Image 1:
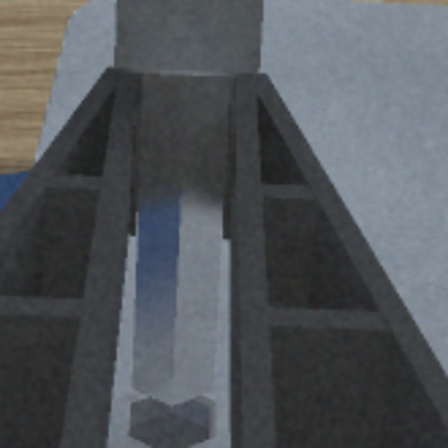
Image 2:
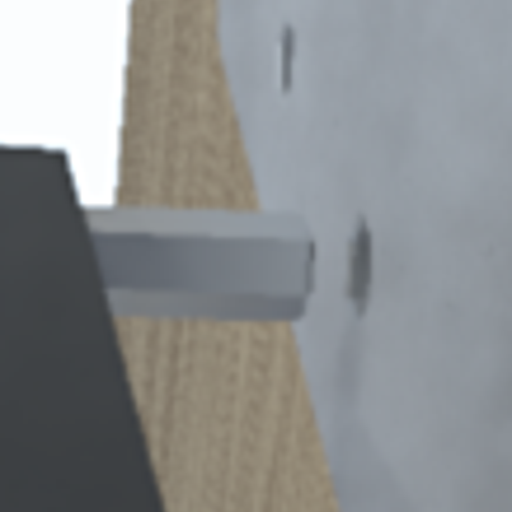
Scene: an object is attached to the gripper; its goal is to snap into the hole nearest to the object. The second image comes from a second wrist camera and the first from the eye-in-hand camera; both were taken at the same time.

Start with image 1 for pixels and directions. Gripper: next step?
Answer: It's lined up and straight, so slide it straight in.
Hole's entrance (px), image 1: (170, 417)
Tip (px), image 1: (173, 378)
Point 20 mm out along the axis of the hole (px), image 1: (176, 281)
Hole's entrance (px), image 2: (358, 270)
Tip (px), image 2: (305, 267)
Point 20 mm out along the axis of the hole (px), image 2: (173, 264)
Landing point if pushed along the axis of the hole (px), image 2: (358, 269)
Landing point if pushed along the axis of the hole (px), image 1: (171, 417)
